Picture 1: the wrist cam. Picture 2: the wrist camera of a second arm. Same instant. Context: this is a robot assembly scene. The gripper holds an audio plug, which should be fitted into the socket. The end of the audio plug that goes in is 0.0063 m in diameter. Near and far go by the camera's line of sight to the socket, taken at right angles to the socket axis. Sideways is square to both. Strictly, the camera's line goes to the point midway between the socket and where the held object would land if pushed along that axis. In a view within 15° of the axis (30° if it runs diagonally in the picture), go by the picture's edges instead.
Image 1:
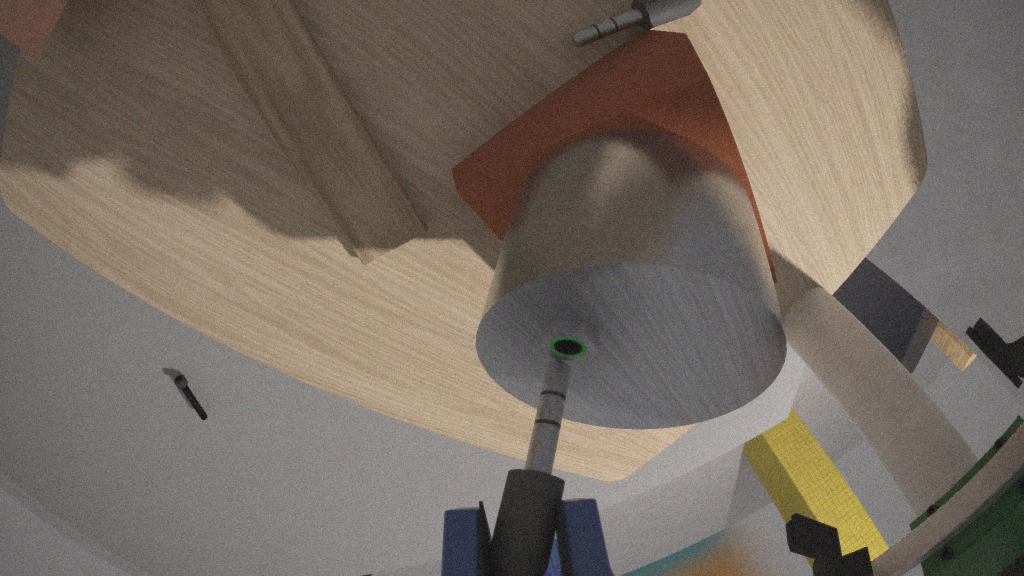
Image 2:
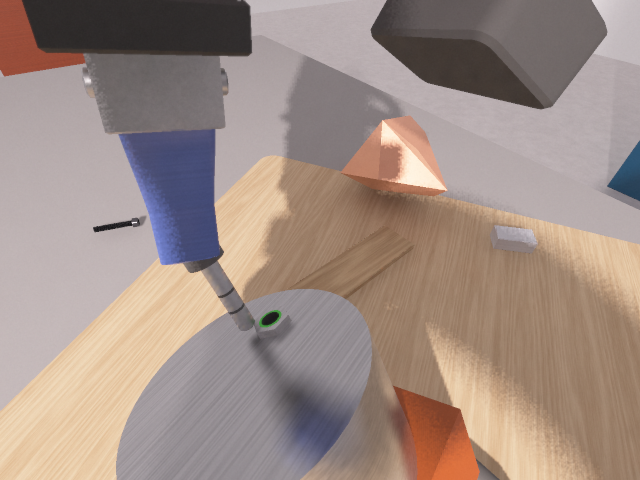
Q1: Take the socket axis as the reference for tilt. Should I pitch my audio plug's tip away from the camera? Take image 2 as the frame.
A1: Yes.
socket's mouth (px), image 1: [568, 347]
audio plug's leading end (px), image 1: [559, 364]
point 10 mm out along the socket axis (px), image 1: [562, 384]
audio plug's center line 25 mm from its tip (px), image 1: [540, 457]
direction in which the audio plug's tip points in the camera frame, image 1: [0.21, -0.78, 0.59]
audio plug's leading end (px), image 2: [248, 326]
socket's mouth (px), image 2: [270, 318]
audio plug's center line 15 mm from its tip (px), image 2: [228, 295]
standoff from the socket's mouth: 0.02 cm
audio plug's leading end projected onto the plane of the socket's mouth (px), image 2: [248, 327]
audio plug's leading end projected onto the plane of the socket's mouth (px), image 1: [559, 363]
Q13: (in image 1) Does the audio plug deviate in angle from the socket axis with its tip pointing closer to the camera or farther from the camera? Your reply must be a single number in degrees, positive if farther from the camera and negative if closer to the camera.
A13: -1
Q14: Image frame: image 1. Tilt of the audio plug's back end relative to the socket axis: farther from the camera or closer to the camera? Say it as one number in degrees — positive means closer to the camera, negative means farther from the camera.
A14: -1
